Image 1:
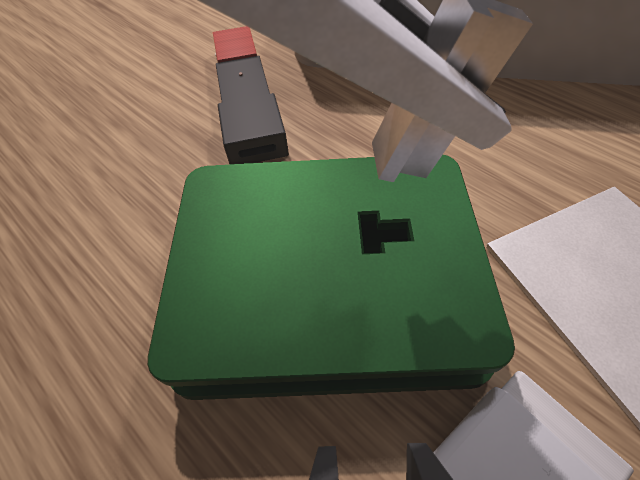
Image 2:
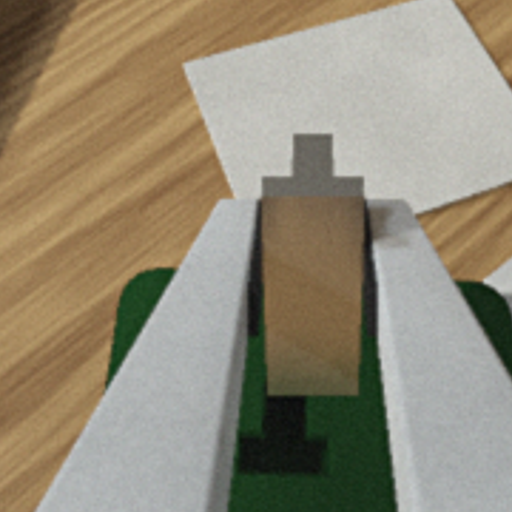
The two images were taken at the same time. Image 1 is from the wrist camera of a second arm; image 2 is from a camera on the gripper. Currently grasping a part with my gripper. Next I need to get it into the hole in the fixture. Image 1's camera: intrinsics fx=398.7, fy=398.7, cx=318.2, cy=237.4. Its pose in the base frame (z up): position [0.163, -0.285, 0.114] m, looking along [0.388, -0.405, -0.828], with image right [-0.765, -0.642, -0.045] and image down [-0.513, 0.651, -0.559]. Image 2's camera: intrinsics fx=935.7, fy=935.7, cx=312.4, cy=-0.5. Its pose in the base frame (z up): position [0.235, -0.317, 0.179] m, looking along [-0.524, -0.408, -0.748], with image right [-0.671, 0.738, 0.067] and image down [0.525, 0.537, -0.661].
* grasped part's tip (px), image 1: (399, 165)
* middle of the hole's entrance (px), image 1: (385, 230)
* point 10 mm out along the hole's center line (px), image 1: (389, 209)
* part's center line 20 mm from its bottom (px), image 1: (447, 86)
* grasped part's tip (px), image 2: (312, 359)
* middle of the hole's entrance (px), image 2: (286, 425)
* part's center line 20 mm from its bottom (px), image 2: (312, 252)
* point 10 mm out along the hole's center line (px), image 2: (289, 404)
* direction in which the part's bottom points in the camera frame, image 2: [0.00, 0.87, 0.48]
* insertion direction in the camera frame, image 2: [-0.07, 0.66, 0.75]
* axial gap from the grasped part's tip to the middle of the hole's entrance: 29 mm
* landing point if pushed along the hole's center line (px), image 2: (300, 425)
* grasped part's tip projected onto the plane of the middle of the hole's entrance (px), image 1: (387, 237)

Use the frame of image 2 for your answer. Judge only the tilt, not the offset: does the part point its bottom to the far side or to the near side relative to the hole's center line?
near side

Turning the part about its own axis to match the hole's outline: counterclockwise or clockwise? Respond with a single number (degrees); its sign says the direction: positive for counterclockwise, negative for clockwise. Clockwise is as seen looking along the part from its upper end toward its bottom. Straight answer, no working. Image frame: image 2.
0

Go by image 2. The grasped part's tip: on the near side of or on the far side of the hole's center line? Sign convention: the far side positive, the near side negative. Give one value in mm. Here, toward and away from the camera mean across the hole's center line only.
0

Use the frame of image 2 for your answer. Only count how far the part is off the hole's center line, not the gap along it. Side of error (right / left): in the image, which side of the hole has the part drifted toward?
Right

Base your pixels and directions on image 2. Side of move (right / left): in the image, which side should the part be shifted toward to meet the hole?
Left

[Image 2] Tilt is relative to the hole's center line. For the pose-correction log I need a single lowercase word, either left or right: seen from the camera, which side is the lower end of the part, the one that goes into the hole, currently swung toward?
right

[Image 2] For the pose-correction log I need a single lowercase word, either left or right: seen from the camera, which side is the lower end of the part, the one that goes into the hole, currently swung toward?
right

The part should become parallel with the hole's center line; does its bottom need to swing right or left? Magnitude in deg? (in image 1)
18° right
